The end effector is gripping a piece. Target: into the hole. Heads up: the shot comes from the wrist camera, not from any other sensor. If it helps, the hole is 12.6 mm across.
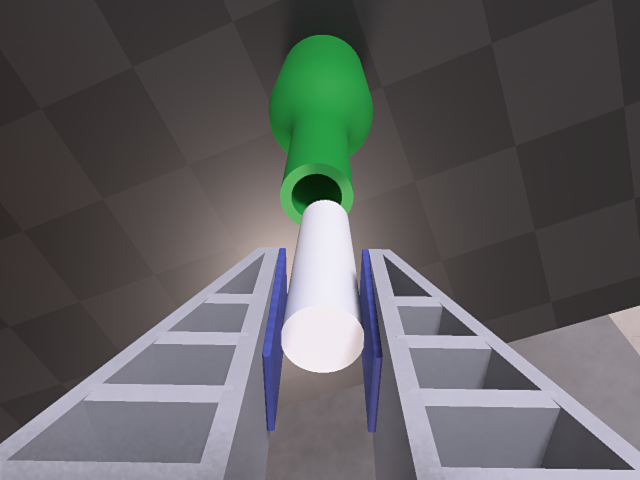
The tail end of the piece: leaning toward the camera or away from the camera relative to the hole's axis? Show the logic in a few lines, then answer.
Tip at (324, 222)
30 mm back along its center line: (323, 293)
If it were straight, that would be at (323, 301)
The difference has a component of 8.2 px toward the camera
At about 4.58 px/mm, that's 8.2 / 4.58 = 1.8 mm
Its tail end leans asin(1.8 / 30) = 3° that way, so its tip points away from the camera
Answer: Toward

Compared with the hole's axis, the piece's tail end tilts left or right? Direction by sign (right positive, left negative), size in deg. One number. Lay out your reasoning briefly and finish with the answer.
Tip at (324, 222)
30 mm back along its center line: (323, 293)
If it were straight, that would be at (323, 301)
The difference has a component of 0.7 px left
At about 5.67 px/mm, that's 0.7 / 5.67 = 0.1 mm
Its tail end leans asin(0.1 / 30) = 0° that way
Answer: 0

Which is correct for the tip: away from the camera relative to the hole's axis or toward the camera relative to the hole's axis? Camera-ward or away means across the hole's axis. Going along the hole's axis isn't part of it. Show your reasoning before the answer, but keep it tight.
Tip at (324, 222), hole at (316, 197)
Gap along the axis ≈ 10.2 mm
Pushed straight in, it lands at (325, 202)
Its miss has a component of 5.2 px away from the camera
Scale that way ≈ 3.65 px/mm
Offset = 5.2 / 3.65 = 1.4 mm
Answer: Away

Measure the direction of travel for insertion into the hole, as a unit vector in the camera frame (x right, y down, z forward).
[0.01, -0.49, 0.87]

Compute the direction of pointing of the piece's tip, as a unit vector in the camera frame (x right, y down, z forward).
[0.01, -0.43, 0.90]

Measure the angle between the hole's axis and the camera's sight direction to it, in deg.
25°

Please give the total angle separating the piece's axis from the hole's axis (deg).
3°
